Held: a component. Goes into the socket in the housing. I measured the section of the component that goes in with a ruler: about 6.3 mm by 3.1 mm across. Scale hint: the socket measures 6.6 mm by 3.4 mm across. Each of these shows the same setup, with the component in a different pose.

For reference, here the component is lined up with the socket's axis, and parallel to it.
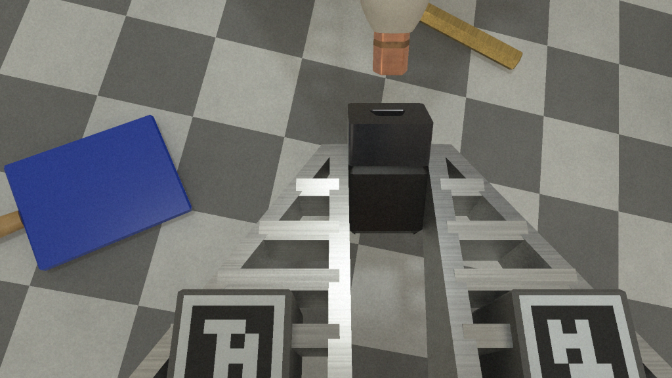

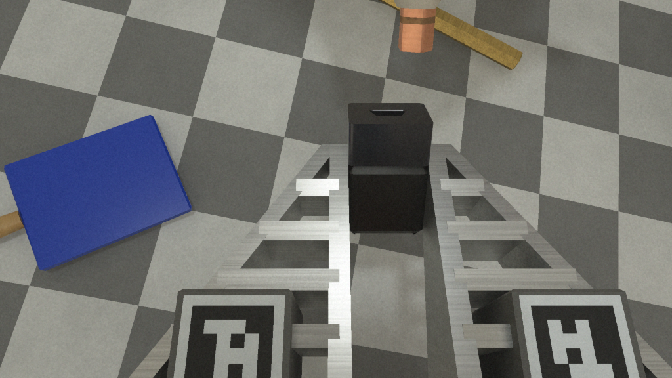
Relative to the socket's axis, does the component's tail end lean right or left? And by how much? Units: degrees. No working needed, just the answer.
0°
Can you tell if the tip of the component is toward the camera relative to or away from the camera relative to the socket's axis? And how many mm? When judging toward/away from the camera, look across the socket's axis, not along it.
away, 1.9 mm
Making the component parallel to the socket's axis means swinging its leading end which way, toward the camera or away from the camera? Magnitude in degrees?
away, 1°
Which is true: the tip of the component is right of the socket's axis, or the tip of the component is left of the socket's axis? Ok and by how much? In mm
right, 3.8 mm
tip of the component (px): [413, 50]
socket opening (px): [388, 112]
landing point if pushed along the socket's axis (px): [408, 110]
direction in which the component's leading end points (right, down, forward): [0.00, 0.89, 0.45]

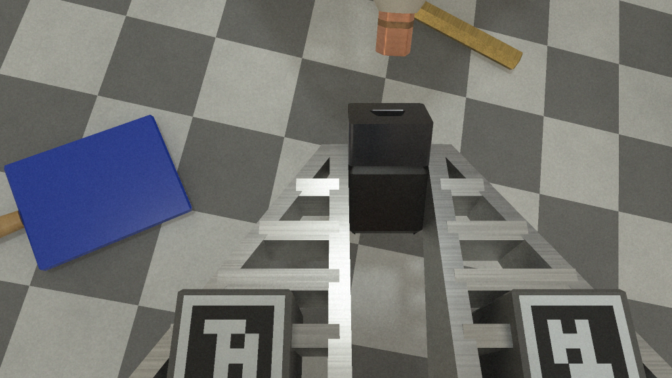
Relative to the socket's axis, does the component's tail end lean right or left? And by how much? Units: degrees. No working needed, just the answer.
right, 3°
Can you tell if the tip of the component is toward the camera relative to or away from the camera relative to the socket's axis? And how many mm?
away, 1.6 mm
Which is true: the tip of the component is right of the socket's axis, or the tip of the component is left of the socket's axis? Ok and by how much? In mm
right, 0.3 mm
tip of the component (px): [393, 54]
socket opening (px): [388, 112]
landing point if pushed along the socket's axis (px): [390, 110]
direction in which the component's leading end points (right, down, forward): [-0.05, 0.88, 0.47]

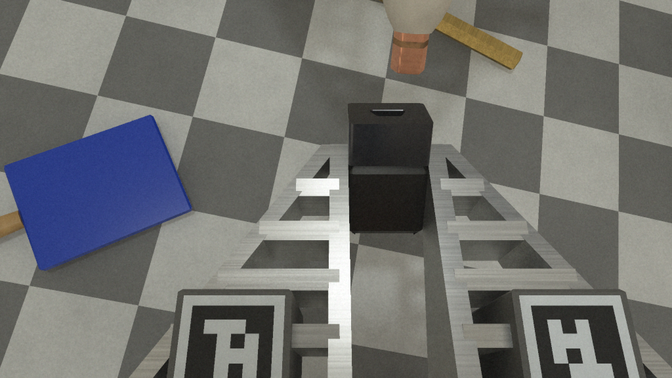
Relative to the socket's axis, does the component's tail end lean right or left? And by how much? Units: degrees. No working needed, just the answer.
right, 3°
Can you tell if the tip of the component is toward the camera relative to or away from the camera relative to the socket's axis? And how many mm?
away, 2.6 mm
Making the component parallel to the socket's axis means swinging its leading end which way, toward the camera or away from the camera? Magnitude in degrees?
toward, 3°
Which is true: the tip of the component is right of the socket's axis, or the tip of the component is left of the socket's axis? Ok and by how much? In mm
right, 3.1 mm
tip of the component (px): [407, 71]
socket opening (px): [388, 112]
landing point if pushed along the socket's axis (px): [405, 109]
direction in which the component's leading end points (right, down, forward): [-0.04, 0.85, 0.52]

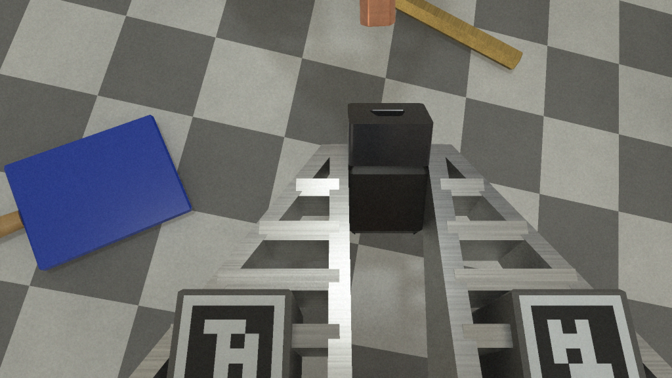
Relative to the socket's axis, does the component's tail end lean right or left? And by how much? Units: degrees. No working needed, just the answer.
left, 3°
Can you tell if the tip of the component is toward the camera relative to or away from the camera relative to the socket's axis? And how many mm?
away, 3.1 mm
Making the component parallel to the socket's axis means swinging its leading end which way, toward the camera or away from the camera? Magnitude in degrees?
0°
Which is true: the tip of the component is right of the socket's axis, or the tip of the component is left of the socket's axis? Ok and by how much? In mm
left, 2.6 mm
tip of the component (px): [378, 25]
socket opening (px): [388, 112]
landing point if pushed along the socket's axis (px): [374, 107]
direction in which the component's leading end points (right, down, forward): [0.05, 0.88, 0.47]

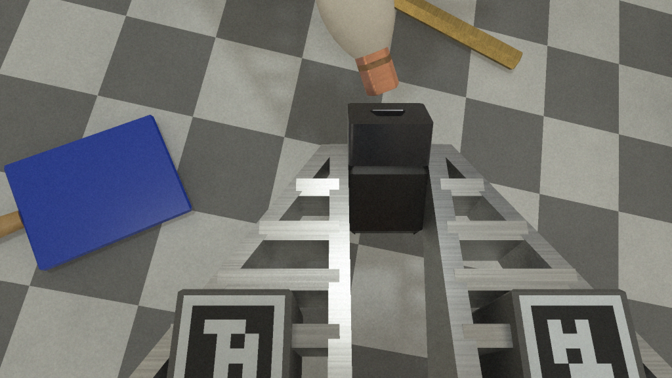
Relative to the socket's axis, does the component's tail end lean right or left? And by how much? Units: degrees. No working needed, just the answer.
left, 21°
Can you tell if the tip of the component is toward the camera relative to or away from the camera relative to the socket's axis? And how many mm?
toward, 0.8 mm
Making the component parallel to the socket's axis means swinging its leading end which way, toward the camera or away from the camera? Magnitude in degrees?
away, 4°
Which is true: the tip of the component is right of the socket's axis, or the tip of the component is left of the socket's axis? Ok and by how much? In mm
left, 0.9 mm
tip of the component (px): [384, 90]
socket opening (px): [388, 112]
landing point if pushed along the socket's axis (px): [383, 114]
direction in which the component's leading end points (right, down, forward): [0.34, 0.87, 0.35]

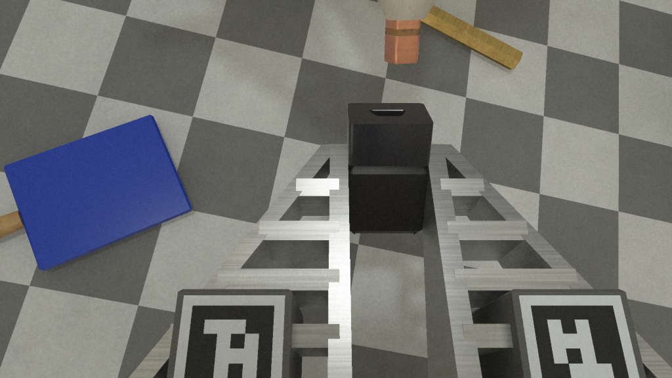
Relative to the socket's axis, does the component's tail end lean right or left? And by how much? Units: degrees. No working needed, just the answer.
left, 1°
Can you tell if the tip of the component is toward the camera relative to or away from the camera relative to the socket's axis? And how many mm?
toward, 0.1 mm
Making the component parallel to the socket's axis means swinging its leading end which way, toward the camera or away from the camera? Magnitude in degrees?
away, 1°
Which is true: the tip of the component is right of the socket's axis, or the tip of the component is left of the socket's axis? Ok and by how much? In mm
right, 2.1 mm
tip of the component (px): [403, 61]
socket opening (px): [388, 112]
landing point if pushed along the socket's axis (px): [399, 113]
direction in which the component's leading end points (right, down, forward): [0.01, 0.89, 0.45]

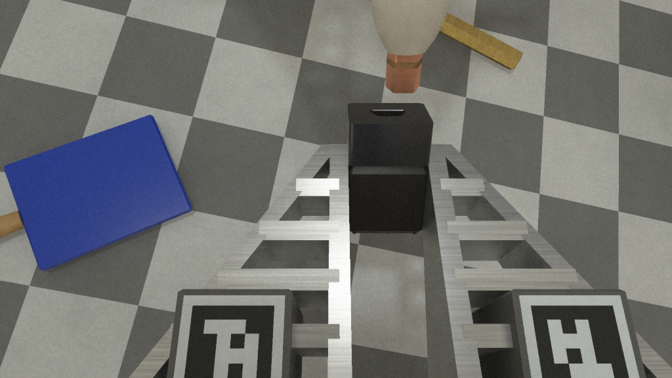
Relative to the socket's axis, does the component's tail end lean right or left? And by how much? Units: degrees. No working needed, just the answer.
right, 1°
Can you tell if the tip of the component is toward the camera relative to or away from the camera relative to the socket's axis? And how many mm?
away, 0.7 mm
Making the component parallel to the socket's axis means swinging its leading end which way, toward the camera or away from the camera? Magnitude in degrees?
toward, 9°
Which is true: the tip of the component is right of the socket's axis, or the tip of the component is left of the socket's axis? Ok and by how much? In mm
right, 2.4 mm
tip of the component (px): [402, 89]
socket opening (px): [388, 112]
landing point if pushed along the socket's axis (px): [401, 112]
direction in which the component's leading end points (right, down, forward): [0.01, 0.80, 0.60]
